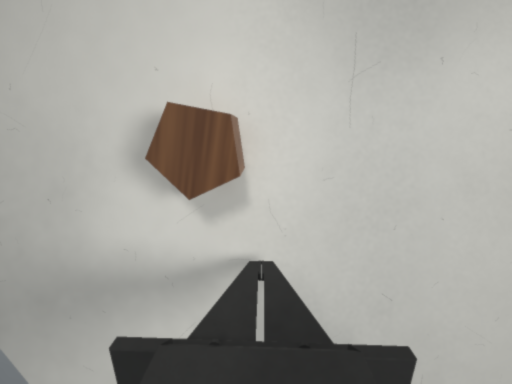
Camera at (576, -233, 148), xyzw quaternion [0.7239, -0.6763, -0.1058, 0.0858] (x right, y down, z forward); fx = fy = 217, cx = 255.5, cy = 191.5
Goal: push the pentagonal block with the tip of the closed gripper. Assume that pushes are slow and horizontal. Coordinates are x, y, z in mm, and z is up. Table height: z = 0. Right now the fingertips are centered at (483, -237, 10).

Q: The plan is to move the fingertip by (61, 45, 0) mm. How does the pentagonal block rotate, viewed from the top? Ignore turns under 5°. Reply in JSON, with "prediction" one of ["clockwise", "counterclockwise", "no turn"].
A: {"prediction": "clockwise"}

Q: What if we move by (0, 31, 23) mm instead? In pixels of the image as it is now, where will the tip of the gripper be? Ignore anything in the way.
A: (210, 282)
